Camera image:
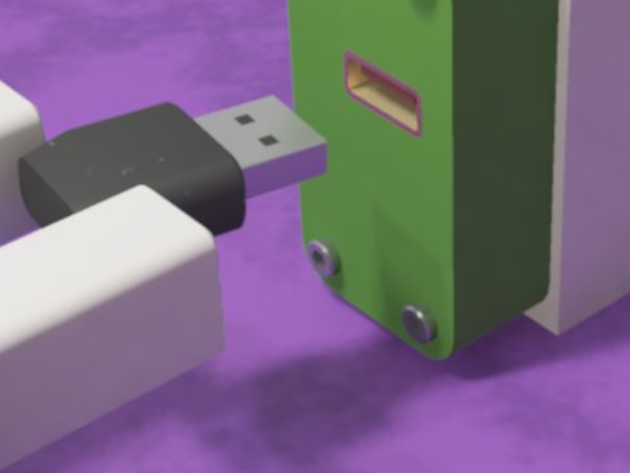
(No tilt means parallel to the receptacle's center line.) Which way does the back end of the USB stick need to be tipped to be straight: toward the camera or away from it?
The back end needs to be tipped toward the camera.
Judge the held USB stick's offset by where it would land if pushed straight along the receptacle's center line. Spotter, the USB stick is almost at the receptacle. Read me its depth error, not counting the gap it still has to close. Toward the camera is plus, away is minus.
-1.6 mm
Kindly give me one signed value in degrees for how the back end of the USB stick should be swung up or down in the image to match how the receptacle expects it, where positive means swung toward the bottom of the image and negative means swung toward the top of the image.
+7°
